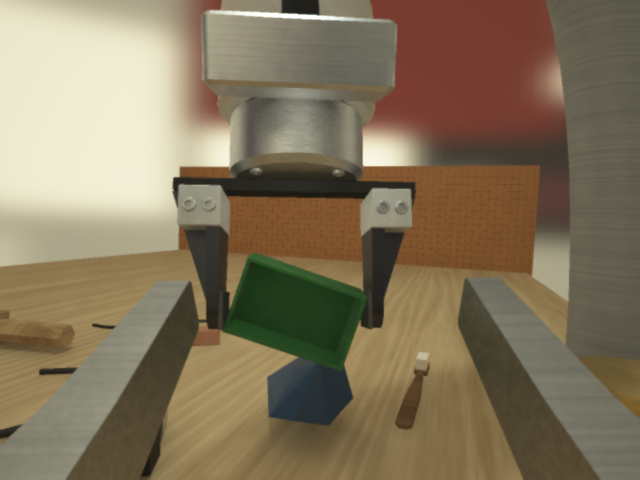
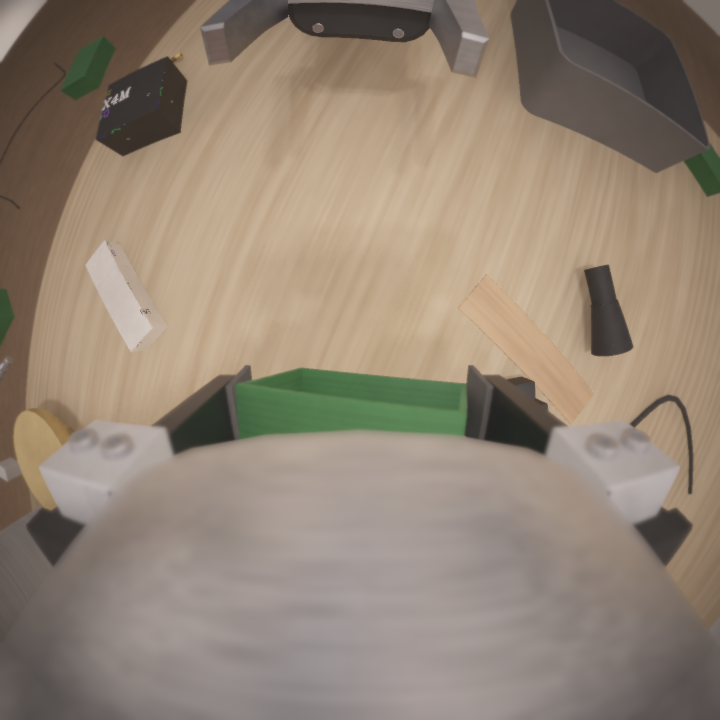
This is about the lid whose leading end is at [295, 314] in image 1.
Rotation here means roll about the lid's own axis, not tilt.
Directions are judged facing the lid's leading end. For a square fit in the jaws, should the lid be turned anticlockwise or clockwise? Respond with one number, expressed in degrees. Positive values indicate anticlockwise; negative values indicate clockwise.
19
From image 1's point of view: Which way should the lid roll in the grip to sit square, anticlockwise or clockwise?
Anticlockwise
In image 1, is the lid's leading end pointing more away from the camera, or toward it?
Toward
